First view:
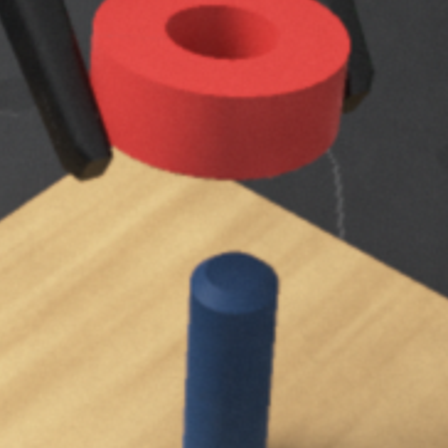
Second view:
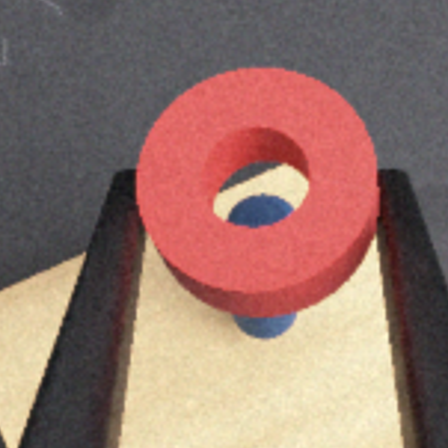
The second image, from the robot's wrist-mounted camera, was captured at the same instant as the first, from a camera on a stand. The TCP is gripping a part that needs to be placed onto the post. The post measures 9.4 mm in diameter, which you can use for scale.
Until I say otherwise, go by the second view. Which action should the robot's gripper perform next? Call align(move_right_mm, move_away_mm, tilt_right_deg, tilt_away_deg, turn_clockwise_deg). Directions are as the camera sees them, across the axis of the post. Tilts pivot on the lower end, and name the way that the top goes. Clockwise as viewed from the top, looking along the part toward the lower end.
align(-0.3, 6.2, 6, 5, 0)
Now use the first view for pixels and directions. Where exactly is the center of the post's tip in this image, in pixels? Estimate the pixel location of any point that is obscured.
(235, 271)
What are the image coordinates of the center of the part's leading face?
(214, 114)
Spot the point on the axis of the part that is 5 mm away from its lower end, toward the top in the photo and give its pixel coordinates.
(218, 71)
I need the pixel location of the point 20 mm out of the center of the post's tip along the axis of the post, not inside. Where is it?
(244, 117)
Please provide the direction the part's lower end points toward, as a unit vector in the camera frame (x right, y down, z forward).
[-0.13, 0.89, 0.43]
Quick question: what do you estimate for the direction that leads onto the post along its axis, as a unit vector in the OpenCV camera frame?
[-0.09, 0.83, 0.55]
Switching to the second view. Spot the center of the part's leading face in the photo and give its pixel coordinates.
(264, 208)
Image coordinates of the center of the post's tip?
(262, 221)
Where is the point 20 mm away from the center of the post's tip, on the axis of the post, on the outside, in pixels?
(260, 143)
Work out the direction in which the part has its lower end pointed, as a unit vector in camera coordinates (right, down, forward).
[0.11, 0.35, 0.93]
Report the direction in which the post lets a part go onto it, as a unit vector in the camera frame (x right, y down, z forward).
[0.01, 0.44, 0.90]
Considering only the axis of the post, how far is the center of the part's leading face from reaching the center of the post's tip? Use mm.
16.1 mm
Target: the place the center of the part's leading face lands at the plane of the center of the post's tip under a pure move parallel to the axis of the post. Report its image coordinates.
(265, 267)
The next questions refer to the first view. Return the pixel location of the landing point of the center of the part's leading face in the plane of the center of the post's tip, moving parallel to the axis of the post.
(208, 235)
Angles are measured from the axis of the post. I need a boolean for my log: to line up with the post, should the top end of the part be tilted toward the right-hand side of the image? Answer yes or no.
no
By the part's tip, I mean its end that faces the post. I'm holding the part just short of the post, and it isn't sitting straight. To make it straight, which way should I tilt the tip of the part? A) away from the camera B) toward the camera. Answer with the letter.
A
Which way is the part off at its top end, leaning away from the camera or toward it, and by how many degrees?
Away from the camera, 7°
